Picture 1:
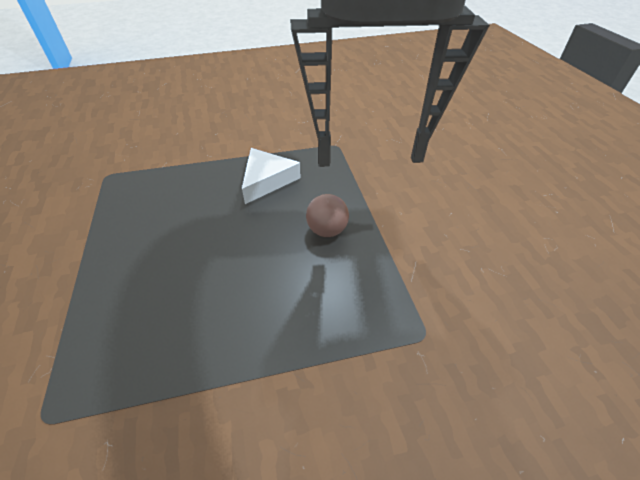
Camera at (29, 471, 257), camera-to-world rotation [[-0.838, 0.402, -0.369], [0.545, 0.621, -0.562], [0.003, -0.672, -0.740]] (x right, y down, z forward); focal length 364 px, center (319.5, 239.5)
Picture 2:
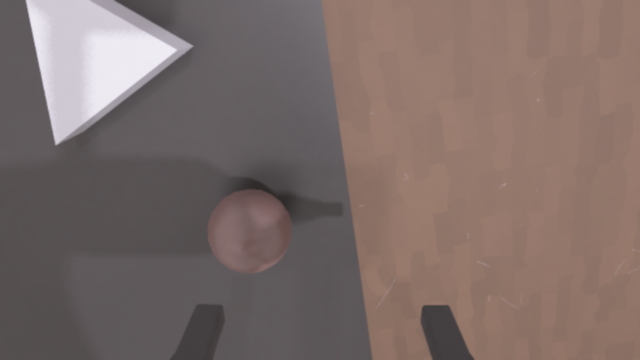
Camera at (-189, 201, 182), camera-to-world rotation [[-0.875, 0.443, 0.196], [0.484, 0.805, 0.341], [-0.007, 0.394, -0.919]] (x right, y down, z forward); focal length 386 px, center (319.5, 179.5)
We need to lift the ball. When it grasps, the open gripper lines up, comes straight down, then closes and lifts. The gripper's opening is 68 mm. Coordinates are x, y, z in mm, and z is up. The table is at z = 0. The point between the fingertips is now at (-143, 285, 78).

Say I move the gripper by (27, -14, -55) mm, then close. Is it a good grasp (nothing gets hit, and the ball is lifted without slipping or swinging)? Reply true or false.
true

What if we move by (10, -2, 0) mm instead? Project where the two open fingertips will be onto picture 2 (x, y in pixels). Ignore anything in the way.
(198, 319) and (392, 320)
